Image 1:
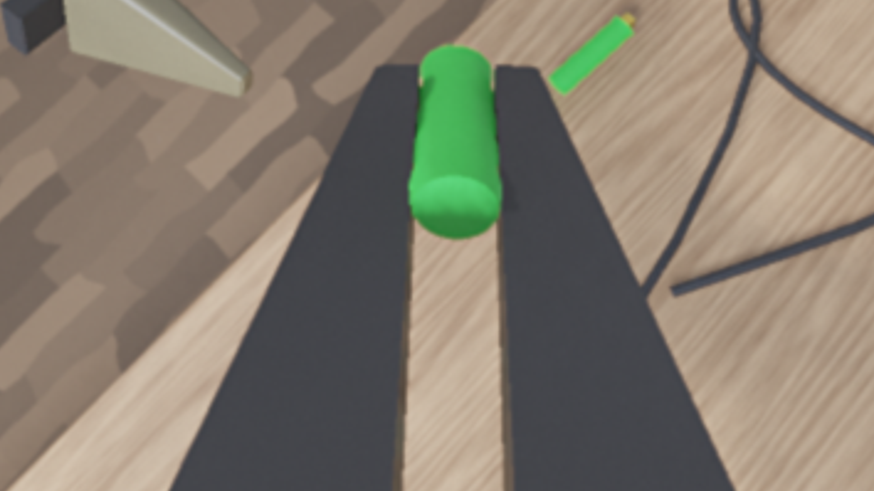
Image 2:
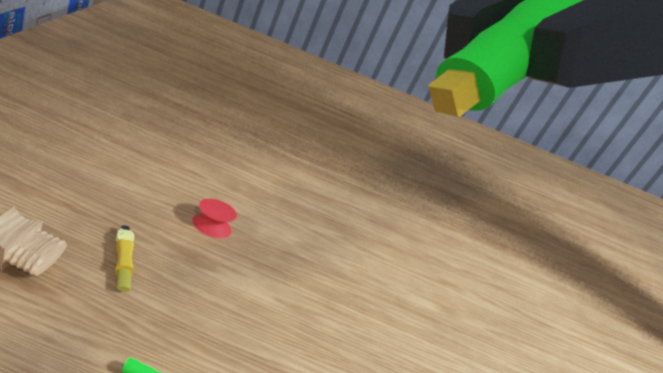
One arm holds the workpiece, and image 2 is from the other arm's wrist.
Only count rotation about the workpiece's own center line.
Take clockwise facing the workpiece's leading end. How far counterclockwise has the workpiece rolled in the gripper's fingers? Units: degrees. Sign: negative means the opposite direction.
+7

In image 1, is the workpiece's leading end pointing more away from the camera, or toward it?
away

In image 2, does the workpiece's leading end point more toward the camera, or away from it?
toward
